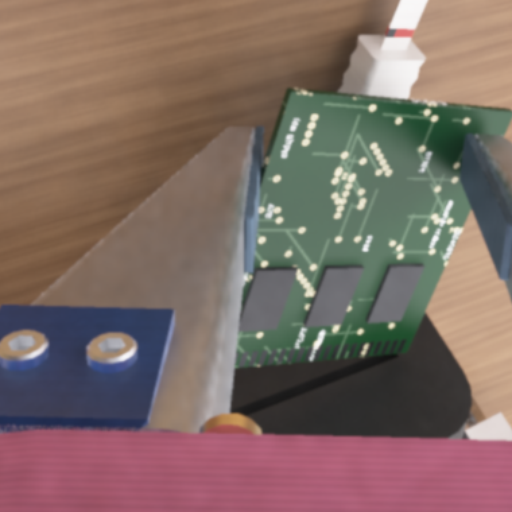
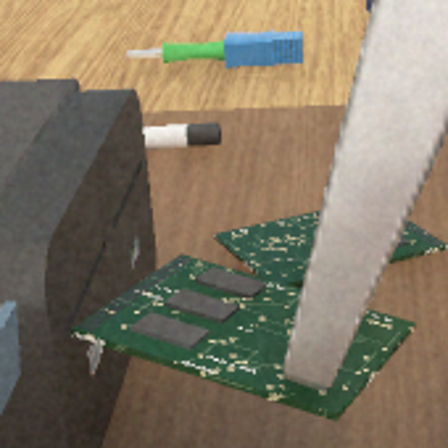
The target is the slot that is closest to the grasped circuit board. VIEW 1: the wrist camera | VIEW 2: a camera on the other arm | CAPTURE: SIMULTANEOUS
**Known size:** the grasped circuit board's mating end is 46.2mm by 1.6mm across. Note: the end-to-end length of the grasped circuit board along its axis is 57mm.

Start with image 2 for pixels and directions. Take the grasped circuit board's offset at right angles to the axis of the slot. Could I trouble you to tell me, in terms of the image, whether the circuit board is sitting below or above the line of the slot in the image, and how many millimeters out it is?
Below, 1.6 mm
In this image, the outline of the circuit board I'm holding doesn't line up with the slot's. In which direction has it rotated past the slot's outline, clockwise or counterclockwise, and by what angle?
Clockwise, 2°.
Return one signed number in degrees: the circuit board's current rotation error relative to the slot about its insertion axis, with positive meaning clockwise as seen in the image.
2
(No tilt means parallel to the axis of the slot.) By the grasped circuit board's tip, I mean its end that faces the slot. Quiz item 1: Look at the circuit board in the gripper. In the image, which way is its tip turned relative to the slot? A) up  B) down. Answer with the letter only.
A
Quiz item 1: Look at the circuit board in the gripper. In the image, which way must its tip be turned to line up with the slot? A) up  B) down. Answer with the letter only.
B
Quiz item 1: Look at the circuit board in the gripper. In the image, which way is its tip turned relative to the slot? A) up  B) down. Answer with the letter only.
A
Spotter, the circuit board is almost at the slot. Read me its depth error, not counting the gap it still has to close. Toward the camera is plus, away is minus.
+2.7 mm
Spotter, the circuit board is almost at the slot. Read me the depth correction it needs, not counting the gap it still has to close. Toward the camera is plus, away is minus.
-2.7 mm
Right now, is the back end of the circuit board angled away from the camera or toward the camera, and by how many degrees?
Toward the camera, 16 degrees
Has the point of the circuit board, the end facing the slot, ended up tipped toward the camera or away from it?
Away from it
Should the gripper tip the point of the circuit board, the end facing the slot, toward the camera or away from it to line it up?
Toward the camera
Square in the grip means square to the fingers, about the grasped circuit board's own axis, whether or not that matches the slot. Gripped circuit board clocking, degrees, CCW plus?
+25°
